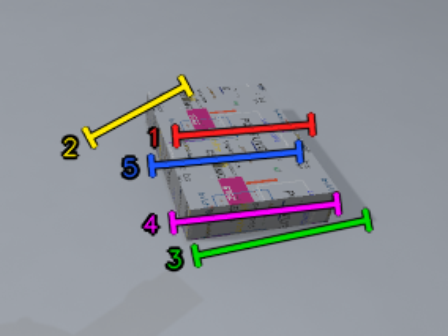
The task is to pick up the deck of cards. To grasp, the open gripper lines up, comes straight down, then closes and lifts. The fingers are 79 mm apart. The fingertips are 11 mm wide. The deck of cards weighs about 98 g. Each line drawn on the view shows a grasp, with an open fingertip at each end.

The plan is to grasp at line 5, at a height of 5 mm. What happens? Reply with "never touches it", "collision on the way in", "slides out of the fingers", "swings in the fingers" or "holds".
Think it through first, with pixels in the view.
Open fingertips: (151, 165) and (299, 151)
Way in: clear.
The fingers overlap it by 14 mm from their tips.
Width at the pads: 67 mm
Once gripped, the pads press on it head-on.
Weight: about 98 g
Center of mass: (229, 151), 2 mm horizontally from the middle of where it's gripped
The pads can hold that.
Answer: holds
